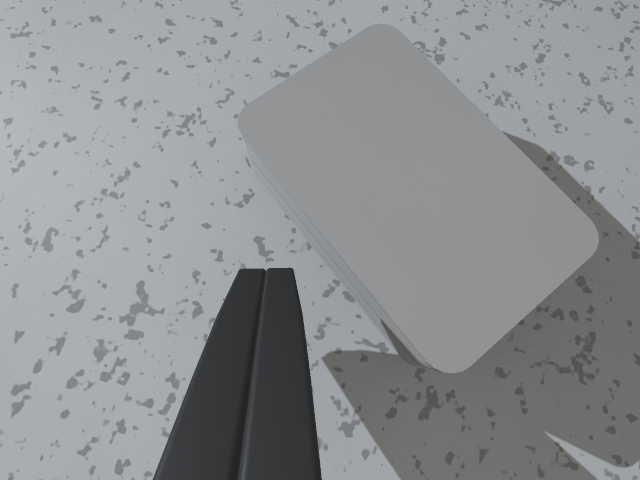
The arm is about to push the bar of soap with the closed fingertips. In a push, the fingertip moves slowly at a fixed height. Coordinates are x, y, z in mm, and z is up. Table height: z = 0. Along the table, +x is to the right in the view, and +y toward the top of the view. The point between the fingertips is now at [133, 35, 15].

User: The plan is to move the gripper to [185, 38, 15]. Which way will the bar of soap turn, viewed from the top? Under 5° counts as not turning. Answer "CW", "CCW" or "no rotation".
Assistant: CCW

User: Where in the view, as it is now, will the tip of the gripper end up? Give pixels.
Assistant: [481, 277]

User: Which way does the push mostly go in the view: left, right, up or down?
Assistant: right

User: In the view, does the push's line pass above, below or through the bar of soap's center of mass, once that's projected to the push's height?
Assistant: Below it

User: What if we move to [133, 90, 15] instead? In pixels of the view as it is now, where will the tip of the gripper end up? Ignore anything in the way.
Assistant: [276, 95]

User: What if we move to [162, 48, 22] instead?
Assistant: [392, 233]

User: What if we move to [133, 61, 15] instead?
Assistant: [273, 189]
